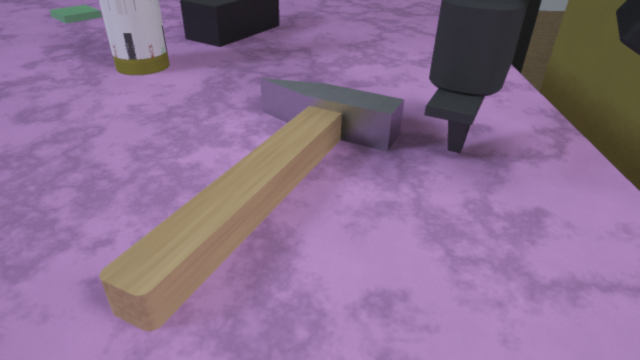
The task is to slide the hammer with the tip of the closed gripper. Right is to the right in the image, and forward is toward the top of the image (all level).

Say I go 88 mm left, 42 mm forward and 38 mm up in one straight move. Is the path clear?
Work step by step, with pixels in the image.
Path of the gripper's tip: (455, 148) to (323, 67)
Height above the table: 5 mm to 43 mm
After 39 mm, a finger hits the hammer at (401, 102).
Answer: No.
